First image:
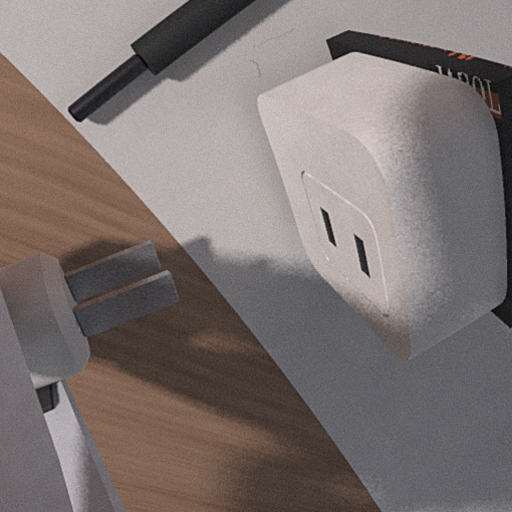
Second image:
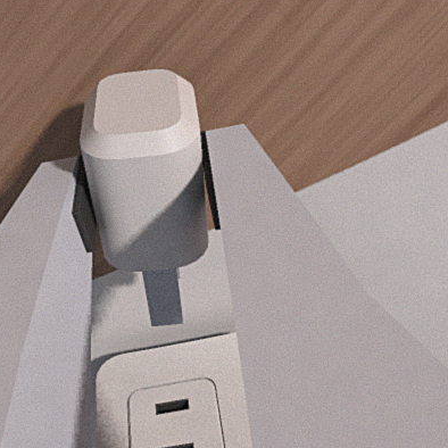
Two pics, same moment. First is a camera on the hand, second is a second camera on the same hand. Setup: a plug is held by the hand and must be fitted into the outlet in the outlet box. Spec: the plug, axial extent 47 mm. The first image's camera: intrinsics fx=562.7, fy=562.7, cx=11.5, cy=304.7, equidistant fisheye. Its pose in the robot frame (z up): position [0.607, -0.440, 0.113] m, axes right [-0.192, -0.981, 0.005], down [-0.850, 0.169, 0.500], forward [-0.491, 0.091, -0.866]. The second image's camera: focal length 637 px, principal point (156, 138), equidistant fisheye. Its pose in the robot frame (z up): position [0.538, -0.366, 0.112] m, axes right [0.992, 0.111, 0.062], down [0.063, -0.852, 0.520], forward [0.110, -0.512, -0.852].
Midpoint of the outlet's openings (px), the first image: (344, 240)
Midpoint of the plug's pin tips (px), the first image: (165, 268)
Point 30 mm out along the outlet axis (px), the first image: (203, 312)
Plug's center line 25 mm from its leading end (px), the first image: (43, 316)
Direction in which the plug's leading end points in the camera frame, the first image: [0.92, -0.36, -0.18]
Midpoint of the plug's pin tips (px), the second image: (166, 300)
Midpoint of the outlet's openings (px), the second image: (174, 428)
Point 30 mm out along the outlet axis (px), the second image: (145, 351)
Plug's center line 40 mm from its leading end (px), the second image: (142, 137)
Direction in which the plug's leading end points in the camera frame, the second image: [0.11, 0.83, 0.54]
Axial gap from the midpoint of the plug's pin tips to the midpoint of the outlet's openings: 33 mm
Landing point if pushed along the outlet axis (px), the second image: (193, 389)
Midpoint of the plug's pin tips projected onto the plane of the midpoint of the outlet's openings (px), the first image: (312, 195)

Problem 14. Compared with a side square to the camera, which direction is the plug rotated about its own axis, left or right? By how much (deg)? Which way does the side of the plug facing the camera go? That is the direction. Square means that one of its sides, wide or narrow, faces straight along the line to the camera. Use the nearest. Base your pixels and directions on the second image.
Left, 4°

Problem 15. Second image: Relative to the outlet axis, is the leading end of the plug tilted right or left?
Left

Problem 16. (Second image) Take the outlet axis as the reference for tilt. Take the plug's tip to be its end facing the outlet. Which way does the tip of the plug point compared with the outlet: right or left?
Left

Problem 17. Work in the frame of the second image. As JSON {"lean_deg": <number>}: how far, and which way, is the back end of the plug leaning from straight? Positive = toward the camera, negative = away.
{"lean_deg": 2}

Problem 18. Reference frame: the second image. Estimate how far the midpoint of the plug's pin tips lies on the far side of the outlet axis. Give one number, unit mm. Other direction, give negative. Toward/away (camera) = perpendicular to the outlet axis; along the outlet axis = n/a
9
